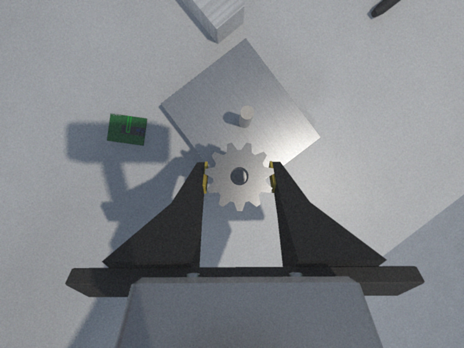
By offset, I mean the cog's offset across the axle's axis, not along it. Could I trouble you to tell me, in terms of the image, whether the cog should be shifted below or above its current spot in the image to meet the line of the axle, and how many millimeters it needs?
Above, 41.6 mm

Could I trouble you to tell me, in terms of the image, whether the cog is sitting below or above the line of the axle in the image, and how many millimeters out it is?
Below, 41.6 mm

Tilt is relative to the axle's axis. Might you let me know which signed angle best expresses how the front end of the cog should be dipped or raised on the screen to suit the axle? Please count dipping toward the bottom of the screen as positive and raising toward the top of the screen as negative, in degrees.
-4°

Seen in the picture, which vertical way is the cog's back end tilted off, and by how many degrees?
Up, 4°

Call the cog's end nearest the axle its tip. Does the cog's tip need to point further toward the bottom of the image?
No

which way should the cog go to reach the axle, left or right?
right

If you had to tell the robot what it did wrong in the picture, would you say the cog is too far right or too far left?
I'd say it's too far left.
